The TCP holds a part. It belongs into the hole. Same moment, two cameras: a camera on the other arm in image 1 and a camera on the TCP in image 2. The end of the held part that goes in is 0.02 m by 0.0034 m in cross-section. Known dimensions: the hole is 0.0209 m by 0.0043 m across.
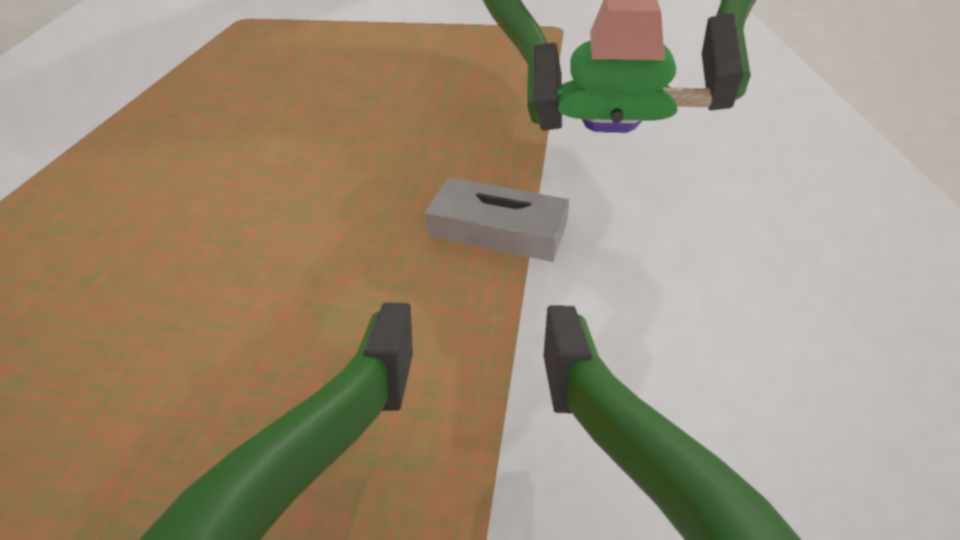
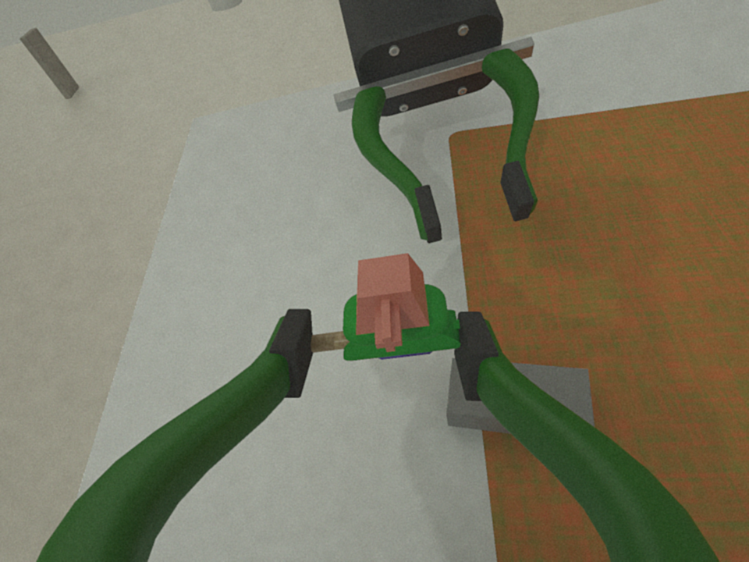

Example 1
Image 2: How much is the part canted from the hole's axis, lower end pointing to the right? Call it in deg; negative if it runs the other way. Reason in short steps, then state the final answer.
Lower end at (405, 353)
30 mm back along its center line: (389, 295)
If it were straight, that would be at (390, 295)
The difference has a component of 0.8 px to the left
At about 3.68 px/mm, that's 0.8 / 3.68 = 0.2 mm
Its top leans asin(0.2 / 30) = 0° that way
Final answer: 0
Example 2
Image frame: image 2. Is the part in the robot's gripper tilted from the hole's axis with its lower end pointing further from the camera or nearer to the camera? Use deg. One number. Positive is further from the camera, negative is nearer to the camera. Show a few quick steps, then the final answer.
If it were straight, the part would be seen about 31° from end-on
It's seen about 32° from end-on
Its top leans 32 - 31 = 1° further from the camera, so its lower end points nearer to the camera
Final answer: -1
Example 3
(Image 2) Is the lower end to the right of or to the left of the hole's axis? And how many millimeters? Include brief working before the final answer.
Lower end at (405, 353), hole at (514, 396)
Gap along the axis ≈ 33.3 mm
Pushed straight in, it lands at (417, 398)
Its miss has a component of 97.0 px to the left
Scale that way ≈ 2.72 px/mm
Offset = 97.0 / 2.72 = 35.7 mm
Final answer: 35.7 mm left
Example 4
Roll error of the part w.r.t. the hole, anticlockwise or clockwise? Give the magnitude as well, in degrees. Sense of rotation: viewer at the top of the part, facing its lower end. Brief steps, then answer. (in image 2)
Across its lower end, its midline runs from (381, 356) to (429, 350)
Matched to the hole, that would run from (382, 351) to (429, 355)
So it's rolled about 13° anticlockwise
Final answer: 13° anticlockwise
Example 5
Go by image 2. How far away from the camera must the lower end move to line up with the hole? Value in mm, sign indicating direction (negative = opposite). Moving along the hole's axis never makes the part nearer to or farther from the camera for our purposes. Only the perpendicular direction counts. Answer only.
-0.3
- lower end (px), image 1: (610, 130)
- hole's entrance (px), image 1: (502, 202)
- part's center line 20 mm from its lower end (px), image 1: (621, 70)
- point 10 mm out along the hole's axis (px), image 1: (501, 180)
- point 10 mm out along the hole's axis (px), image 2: (516, 384)
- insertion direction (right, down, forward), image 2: [0.17, 0.64, 0.75]
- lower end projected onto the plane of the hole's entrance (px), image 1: (597, 211)
